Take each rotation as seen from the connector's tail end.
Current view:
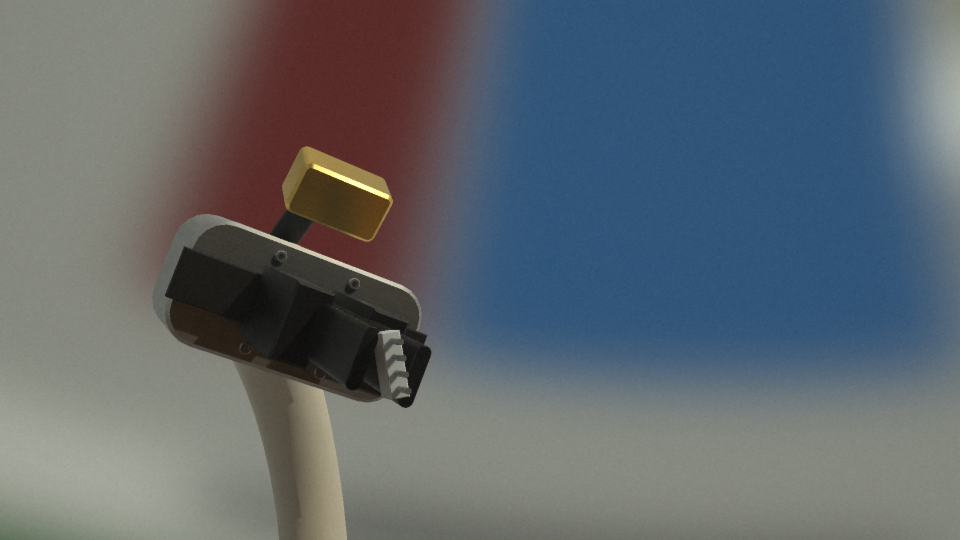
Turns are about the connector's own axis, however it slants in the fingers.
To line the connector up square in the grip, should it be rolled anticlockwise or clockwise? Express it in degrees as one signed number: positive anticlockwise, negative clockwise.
+28
